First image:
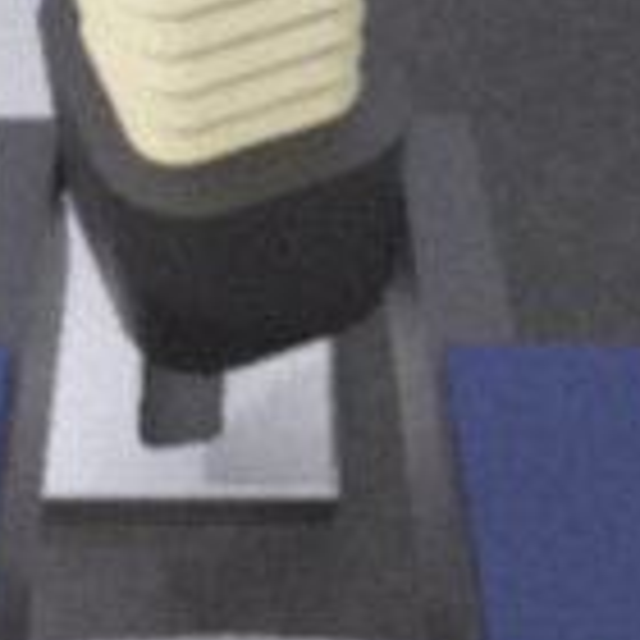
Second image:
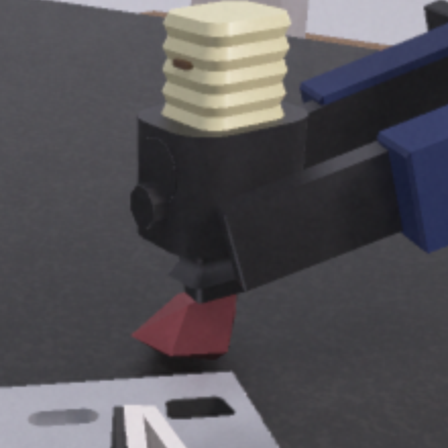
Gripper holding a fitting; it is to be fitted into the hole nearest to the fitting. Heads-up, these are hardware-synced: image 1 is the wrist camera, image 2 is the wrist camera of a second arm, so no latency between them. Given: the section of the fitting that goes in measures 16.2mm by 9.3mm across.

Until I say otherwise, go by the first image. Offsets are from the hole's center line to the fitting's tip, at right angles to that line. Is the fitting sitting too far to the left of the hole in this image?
No
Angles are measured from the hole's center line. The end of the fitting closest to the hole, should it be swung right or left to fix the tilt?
It should be swung left.
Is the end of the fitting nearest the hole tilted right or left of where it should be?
right
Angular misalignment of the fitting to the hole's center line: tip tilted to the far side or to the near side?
Near side
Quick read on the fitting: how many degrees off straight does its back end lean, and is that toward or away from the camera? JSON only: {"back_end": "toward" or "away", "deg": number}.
{"back_end": "away", "deg": 2}
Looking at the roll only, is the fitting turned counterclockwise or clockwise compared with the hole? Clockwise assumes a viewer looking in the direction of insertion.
Counterclockwise
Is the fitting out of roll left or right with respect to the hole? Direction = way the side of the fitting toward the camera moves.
Right
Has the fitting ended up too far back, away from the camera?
No
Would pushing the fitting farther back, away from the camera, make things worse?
No
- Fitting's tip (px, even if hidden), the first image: [231, 303]
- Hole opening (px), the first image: [181, 389]
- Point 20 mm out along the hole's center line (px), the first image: [177, 316]
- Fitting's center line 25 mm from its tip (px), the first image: [224, 178]
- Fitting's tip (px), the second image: [213, 292]
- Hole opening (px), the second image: [198, 407]
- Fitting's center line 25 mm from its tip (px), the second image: [218, 198]
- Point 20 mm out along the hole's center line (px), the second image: [202, 339]
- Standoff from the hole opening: 30.3 mm
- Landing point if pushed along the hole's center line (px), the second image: [207, 395]
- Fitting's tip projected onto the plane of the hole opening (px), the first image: [230, 416]
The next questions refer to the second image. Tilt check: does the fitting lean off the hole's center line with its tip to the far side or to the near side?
Far side
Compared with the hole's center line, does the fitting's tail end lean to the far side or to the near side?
Near side
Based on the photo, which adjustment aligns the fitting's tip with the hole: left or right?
Left
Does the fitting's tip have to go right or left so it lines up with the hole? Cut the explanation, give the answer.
Left
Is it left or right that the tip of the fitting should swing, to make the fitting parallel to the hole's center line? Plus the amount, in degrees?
1° left
